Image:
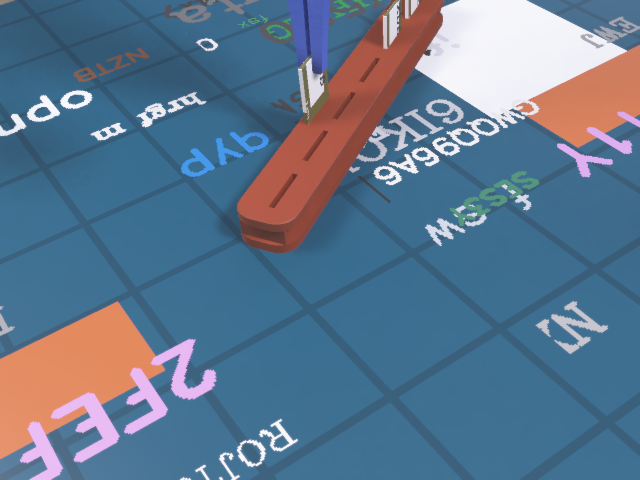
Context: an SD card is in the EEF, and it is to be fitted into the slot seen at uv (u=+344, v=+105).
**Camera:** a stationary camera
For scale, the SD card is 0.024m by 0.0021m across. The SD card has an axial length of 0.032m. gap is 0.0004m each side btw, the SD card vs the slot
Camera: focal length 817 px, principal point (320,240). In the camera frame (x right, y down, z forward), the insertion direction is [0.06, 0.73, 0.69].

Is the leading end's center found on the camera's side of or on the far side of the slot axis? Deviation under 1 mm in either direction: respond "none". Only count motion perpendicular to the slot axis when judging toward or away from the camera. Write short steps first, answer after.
Leading end at (317,110), slot at (344,105)
Gap along the axis ≈ 0.7 mm
Pushed straight in, it lands at (317,111)
Its miss has a component of 4.6 px towards the camera
Scale that way ≈ 1.14 px/mm
Offset = 4.6 / 1.14 = 4.0 mm
So: Camera's side
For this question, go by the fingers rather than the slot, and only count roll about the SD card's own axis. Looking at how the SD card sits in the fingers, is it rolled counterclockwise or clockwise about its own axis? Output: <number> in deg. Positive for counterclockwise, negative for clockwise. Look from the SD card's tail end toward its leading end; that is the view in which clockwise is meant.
0
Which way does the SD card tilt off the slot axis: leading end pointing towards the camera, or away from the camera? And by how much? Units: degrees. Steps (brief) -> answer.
If it were straight, the SD card would be seen about 56° from end-on
It's seen about 54° from end-on
Its tail end leans 56 - 54 = 2° towards the camera, so its leading end points away from the camera
So: 2° away
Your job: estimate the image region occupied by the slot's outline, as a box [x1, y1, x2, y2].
[331, 91, 356, 119]
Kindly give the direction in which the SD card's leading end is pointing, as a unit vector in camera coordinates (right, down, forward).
[0.08, 0.70, 0.71]
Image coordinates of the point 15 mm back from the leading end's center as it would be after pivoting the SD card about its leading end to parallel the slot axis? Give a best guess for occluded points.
(315,84)
